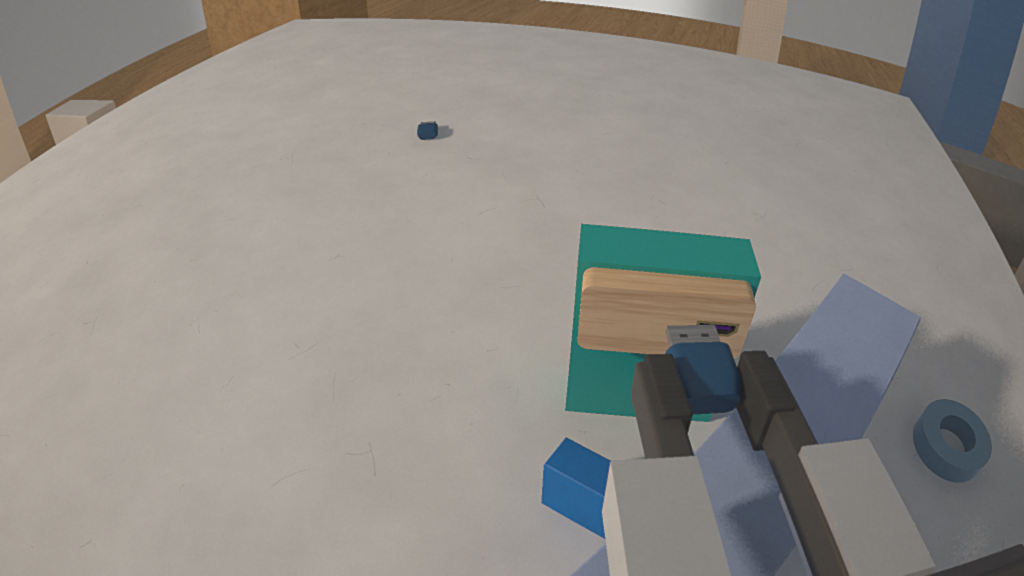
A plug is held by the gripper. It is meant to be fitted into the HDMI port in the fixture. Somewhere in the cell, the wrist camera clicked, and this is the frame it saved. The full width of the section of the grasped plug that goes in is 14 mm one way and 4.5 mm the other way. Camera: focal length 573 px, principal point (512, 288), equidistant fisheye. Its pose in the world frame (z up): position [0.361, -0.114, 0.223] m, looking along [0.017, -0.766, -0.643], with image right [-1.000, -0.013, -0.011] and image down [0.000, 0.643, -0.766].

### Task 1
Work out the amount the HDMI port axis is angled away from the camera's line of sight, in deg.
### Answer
44
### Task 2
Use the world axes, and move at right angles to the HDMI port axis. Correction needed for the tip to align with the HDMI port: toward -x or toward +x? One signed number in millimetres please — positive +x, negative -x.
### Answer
-20.4
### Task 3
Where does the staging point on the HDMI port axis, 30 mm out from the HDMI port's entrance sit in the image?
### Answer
(726, 390)
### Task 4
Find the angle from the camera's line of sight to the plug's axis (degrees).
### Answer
47
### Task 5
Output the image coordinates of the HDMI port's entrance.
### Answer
(716, 328)
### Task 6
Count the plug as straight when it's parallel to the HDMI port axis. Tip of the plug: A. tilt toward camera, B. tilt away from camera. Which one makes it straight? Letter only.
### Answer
B
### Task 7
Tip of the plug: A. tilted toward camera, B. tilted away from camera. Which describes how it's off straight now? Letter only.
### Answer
A
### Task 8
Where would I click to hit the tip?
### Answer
(689, 330)
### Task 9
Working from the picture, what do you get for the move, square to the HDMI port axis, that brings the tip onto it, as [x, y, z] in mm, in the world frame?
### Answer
[-20.4, 2.7, -33.9]
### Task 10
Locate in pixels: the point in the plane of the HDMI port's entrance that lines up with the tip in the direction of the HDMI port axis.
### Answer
(678, 249)
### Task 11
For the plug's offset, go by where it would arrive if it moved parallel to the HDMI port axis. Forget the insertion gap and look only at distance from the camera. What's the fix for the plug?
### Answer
Move it away from the camera.
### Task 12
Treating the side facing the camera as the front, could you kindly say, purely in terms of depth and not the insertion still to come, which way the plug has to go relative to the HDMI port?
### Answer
Toward the back
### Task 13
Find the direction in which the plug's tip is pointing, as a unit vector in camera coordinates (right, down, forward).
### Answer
[0.00, -0.65, 0.76]
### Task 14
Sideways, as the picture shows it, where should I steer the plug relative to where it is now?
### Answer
Further right
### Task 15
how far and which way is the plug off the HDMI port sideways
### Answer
8.8 mm left
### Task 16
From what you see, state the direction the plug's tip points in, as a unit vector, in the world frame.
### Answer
[0.01, -1.00, 0.01]
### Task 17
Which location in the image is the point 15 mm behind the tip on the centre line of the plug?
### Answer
(701, 370)
